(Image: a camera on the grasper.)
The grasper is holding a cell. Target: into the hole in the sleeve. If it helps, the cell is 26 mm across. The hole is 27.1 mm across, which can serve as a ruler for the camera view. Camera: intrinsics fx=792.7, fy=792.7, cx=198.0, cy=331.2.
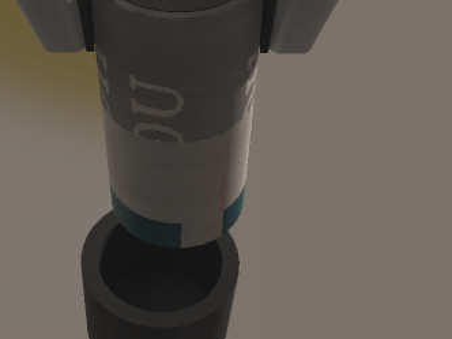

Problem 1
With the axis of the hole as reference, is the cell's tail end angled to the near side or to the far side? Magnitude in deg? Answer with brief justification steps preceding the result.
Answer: If it were straight, the cell would be seen about 40° from end-on
It's seen about 42° from end-on
Its tail end leans 42 - 40 = 2° to the far side, so its leading end points to the near side
So: far side, 2°
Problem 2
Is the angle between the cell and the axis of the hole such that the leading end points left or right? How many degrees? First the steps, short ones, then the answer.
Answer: Leading end at [177, 197]
30 mm back along its center line: [177, 73]
If it were straight, that would be at [186, 79]
The difference has a component of 9.3 px left
At about 6.08 px/mm, that's 9.3 / 6.08 = 1.5 mm
Its tail end leans asin(1.5 / 30) = 3° that way, so its leading end points right
So: right, 3°
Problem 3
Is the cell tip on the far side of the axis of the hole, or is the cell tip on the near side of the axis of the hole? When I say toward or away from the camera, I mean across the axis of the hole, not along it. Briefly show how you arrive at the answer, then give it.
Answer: Leading end at [177, 197], hole at [160, 259]
Gap along the axis ≈ 20.0 mm
Pushed straight in, it lands at [173, 256]
Its miss has a component of 3.6 px to the far side
Scale that way ≈ 3.74 px/mm
Offset = 3.6 / 3.74 = 1.0 mm
So: far side
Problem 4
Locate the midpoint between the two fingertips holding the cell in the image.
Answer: [177, 41]
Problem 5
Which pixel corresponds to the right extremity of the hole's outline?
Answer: [222, 263]
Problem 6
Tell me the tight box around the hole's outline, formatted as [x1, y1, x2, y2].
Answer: [98, 210, 222, 311]
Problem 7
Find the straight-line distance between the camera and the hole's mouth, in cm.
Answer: 17.4 cm
